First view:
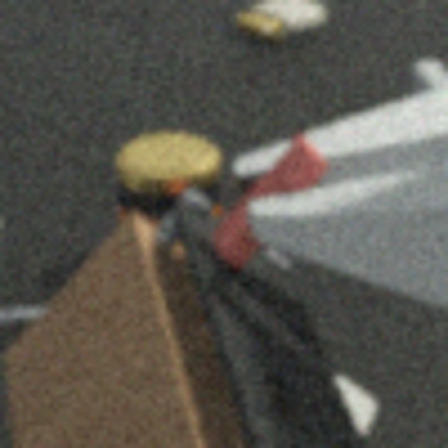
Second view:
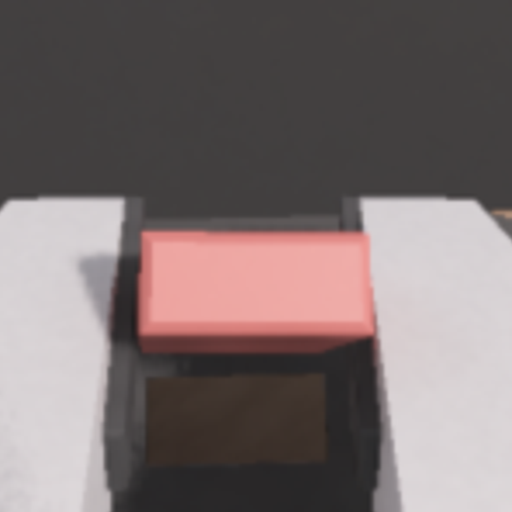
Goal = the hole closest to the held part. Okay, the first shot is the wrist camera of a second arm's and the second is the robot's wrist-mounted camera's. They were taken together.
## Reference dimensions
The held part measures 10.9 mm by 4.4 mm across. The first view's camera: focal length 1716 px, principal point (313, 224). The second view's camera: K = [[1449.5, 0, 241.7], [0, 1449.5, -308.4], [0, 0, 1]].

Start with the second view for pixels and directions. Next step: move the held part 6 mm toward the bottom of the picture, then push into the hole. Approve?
Not yet. Swing the held part's tail end 3° to the left, pivoting on its tip. Then make that move, and slide it straight in.
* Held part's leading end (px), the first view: (224, 253)
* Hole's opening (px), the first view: (239, 279)
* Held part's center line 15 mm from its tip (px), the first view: (276, 193)
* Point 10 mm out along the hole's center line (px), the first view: (274, 241)
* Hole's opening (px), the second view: (236, 419)
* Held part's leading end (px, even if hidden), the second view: (229, 314)
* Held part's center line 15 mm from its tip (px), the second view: (243, 297)
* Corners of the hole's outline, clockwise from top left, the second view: (145, 377), (325, 373), (329, 462), (144, 466)
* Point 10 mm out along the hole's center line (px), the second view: (236, 421)
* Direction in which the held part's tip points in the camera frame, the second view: [-0.06, 0.44, 0.90]
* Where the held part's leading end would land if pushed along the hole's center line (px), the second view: (229, 316)
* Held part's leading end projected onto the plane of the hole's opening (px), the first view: (215, 263)

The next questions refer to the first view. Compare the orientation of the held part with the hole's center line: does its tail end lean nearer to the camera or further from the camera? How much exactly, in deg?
3° further

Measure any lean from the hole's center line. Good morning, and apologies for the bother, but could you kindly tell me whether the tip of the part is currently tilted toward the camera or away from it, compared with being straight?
Toward
